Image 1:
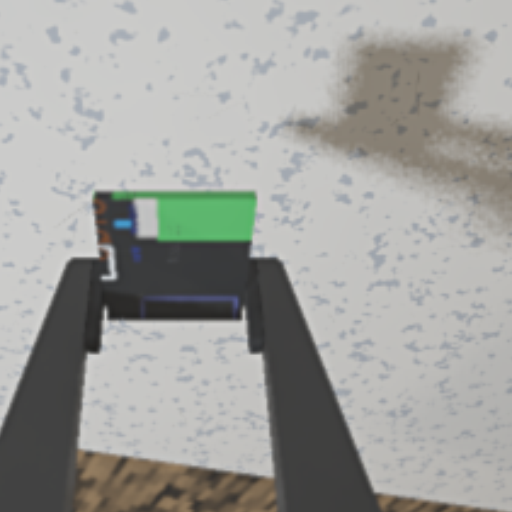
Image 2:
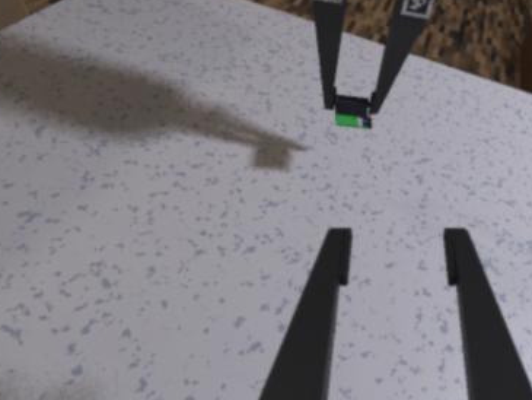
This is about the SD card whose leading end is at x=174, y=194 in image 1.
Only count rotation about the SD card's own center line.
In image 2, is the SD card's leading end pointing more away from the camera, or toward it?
toward

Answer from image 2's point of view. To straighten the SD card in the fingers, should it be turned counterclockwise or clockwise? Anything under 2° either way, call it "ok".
ok
